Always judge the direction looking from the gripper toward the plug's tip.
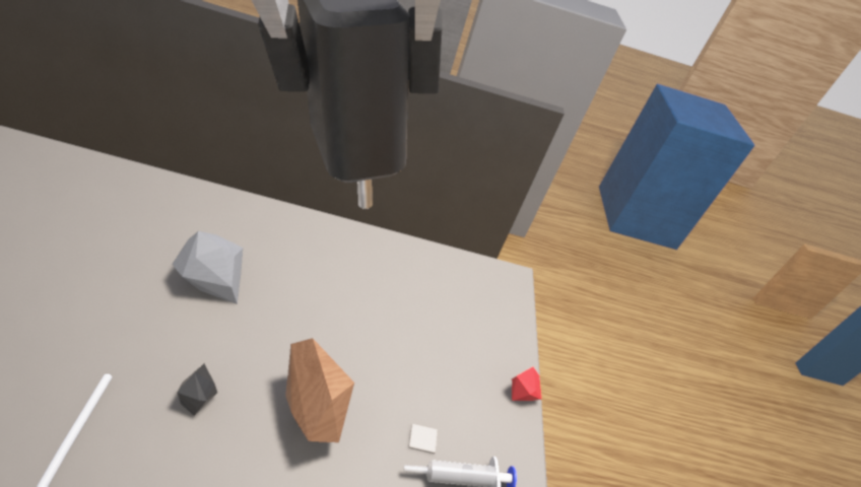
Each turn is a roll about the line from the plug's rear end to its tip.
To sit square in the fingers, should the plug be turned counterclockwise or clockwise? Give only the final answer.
clockwise

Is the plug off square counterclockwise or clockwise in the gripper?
counterclockwise

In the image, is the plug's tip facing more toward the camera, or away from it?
away
